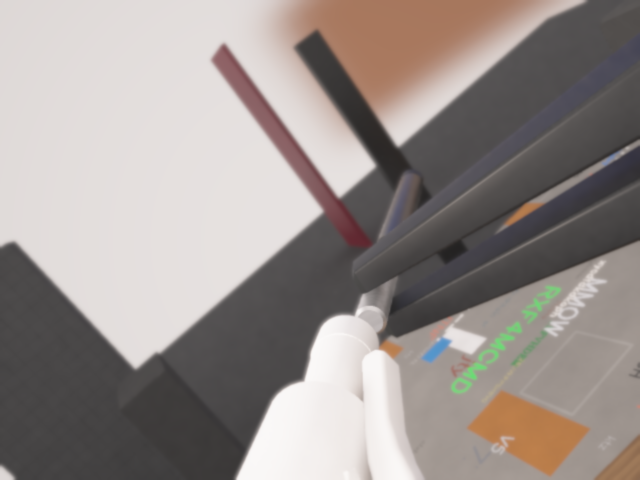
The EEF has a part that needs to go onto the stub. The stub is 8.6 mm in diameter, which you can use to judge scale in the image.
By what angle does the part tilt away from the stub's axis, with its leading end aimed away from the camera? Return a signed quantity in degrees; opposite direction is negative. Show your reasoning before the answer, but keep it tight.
Leading end at (348, 342)
30 mm back along its center line: (322, 424)
If it were straight, that would be at (321, 421)
The difference has a component of 2.5 px further from the camera
At about 4.33 px/mm, that's 2.5 / 4.33 = 0.6 mm
Its rear end leans asin(0.6 / 30) = 1° that way, so its leading end points nearer to the camera
=> -1
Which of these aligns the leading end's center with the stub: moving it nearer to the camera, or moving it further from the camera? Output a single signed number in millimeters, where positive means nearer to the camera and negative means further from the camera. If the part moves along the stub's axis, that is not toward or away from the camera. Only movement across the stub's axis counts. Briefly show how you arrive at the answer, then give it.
Leading end at (348, 342), stub at (370, 321)
Gap along the axis ≈ 16.8 mm
Pushed straight on, it lands at (359, 310)
Its miss has a component of 7.6 px nearer to the camera
Scale that way ≈ 3.37 px/mm
Offset = 7.6 / 3.37 = 2.3 mm
=> -2.3
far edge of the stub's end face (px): (366, 332)
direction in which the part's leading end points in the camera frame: [0.21, -0.35, 0.91]
